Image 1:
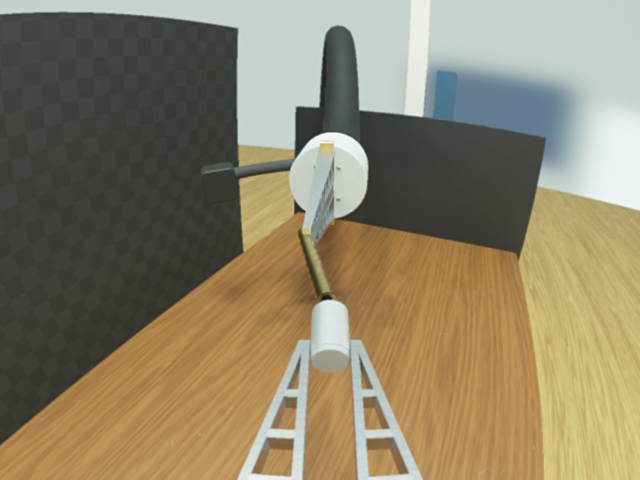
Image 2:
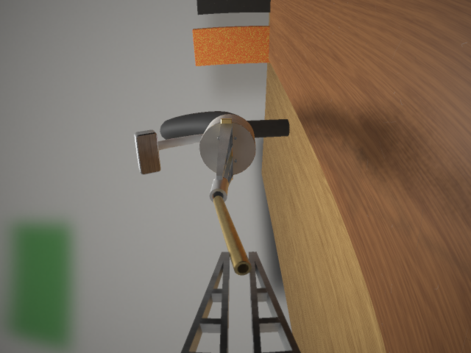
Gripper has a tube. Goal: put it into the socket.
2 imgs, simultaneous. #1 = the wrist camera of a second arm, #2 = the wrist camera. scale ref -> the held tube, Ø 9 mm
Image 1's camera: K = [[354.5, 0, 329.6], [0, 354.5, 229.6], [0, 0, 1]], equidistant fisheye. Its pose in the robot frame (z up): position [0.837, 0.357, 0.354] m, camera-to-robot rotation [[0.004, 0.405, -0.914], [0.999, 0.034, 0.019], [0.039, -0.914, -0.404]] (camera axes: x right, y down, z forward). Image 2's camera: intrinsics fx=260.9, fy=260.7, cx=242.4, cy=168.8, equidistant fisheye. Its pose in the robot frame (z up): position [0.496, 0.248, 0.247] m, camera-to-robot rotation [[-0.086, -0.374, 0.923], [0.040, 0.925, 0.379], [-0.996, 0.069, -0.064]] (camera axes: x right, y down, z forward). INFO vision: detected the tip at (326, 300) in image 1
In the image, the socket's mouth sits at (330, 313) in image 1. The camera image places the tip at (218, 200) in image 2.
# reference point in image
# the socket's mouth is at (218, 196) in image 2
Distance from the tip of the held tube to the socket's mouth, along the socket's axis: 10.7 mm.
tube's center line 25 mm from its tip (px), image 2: (221, 210)
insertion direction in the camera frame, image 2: [0.01, -0.38, 0.93]
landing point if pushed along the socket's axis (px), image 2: (219, 194)

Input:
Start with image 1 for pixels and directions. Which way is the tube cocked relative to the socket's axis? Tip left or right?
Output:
right

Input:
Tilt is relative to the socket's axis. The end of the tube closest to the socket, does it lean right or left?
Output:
It leans right.

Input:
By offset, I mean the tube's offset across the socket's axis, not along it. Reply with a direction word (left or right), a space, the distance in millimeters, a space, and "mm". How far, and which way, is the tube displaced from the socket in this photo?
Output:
left 2 mm

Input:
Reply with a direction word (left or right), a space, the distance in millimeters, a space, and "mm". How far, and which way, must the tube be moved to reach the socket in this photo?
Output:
right 2 mm
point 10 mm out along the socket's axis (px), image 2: (217, 201)

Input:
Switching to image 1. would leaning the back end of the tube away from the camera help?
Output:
no

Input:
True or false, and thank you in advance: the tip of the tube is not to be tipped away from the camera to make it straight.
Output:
False
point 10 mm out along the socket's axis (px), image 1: (330, 299)

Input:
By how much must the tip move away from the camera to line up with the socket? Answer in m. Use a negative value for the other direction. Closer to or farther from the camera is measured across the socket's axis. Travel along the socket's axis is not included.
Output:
-0.001

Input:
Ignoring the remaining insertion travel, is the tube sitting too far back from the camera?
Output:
Yes.
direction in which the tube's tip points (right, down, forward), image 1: [0.17, 0.29, -0.94]
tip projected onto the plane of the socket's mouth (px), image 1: (326, 315)
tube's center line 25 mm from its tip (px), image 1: (319, 278)
